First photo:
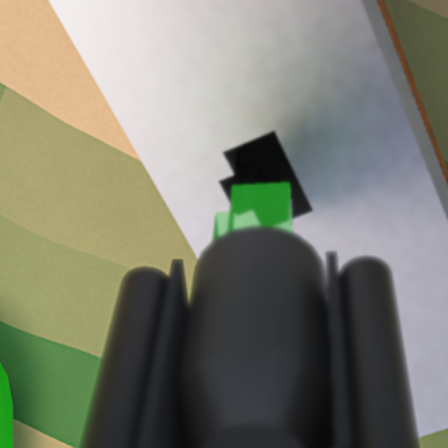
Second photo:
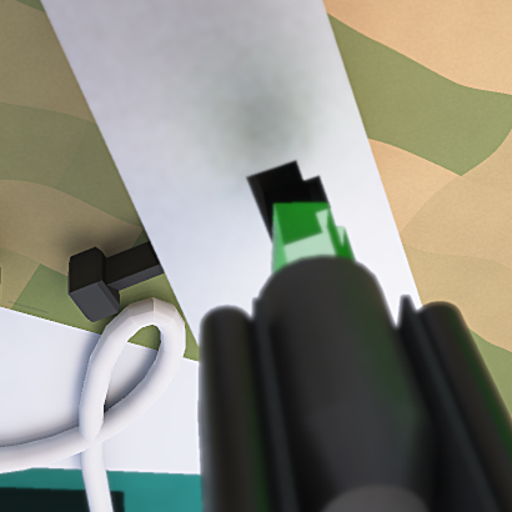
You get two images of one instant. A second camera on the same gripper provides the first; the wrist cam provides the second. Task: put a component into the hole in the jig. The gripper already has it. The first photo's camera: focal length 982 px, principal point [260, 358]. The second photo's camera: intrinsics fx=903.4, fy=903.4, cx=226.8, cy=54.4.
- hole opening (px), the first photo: [268, 182]
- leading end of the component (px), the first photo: [264, 227]
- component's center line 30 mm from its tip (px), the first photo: [257, 385]
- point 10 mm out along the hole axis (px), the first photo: [267, 220]
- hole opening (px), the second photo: [285, 205]
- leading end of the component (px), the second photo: [298, 242]
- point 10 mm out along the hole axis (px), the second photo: [295, 247]
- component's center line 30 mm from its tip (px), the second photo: [343, 425]
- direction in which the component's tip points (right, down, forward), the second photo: [-0.07, -0.37, 0.93]
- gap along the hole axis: 10 mm
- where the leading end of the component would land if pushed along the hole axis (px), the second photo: [288, 200]
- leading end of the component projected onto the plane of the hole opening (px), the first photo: [266, 188]
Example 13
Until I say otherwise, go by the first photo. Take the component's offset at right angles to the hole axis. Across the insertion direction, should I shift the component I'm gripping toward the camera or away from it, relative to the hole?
I should shift it toward the camera.
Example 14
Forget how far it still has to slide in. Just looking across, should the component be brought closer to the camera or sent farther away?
closer
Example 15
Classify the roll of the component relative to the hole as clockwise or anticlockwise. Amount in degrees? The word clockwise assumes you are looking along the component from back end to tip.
clockwise, 21°
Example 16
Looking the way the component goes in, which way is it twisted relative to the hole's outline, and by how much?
Clockwise, 21°
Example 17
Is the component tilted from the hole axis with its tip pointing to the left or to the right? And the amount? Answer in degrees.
0°
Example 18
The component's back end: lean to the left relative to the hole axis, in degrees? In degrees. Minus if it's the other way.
0
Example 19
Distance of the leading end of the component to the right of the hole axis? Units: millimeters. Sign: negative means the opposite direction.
0
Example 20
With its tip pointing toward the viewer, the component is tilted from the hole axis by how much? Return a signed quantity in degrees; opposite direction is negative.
0
